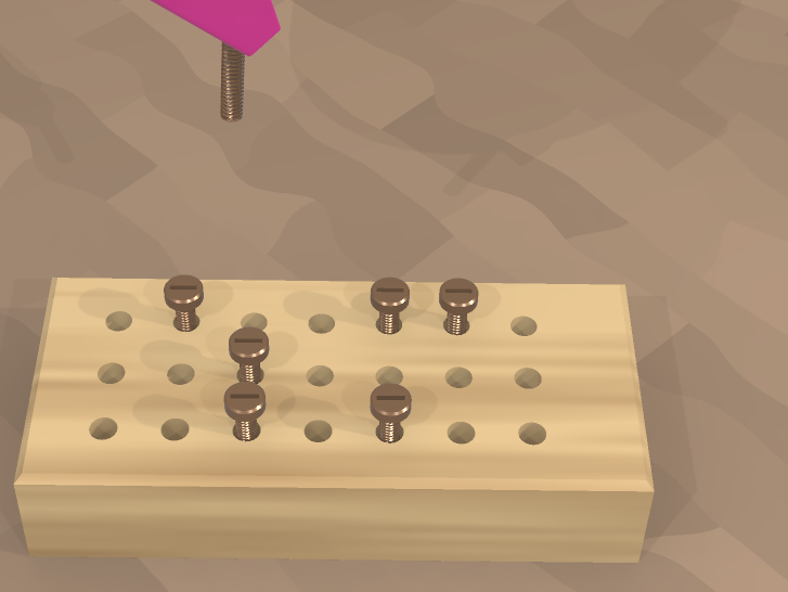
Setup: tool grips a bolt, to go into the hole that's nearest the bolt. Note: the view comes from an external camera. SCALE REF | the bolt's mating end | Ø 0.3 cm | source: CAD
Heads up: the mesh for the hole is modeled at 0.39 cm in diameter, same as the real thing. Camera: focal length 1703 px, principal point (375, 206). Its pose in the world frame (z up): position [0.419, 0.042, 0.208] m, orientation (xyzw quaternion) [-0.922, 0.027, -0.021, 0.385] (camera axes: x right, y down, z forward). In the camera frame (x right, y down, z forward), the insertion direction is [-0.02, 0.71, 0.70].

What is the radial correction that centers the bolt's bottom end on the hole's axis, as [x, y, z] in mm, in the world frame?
[1.6, 0.8, 0.0]
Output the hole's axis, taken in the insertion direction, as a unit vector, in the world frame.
[0.00, 0.00, -1.00]
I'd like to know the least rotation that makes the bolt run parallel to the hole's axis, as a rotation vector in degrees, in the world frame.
[6, -4, 0]
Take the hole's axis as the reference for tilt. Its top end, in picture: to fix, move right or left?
left
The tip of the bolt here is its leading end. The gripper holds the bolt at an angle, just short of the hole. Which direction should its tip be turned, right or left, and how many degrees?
Right, 4 degrees
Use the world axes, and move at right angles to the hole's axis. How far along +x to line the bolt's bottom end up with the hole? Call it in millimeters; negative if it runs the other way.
+2
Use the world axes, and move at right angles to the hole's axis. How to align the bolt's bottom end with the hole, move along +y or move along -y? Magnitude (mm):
+y, 1 mm
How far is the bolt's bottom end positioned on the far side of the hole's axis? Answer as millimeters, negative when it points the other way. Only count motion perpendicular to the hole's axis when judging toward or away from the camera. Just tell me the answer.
-1
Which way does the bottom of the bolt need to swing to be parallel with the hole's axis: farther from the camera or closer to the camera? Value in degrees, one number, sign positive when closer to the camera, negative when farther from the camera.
-6
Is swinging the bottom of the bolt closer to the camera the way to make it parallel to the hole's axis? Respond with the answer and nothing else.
no
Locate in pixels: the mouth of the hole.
(254, 322)
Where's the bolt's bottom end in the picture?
(231, 116)
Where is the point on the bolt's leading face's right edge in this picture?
(242, 116)
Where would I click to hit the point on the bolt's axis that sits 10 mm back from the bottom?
(233, 51)
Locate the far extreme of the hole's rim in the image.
(253, 312)
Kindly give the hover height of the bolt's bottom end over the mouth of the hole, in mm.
42 mm
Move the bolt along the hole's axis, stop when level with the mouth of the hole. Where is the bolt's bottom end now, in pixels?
(243, 327)
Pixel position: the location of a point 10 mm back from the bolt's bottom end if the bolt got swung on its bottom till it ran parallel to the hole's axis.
(228, 56)
